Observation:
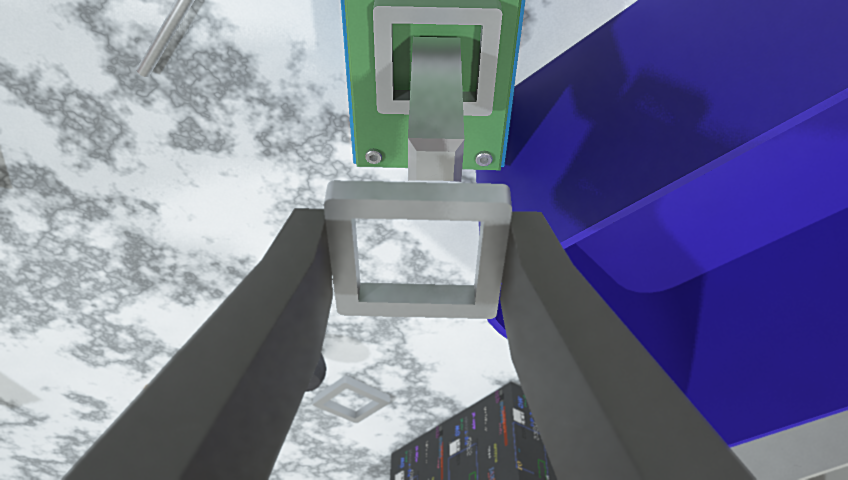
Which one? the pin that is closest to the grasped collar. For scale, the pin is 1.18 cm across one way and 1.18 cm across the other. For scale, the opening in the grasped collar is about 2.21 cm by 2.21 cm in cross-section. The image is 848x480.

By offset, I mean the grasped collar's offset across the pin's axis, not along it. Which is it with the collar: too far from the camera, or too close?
Too close to the camera, 3 mm.
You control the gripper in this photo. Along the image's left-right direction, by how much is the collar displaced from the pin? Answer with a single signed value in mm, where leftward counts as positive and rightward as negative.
+3 mm
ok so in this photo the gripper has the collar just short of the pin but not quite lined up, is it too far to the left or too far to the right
too far to the left
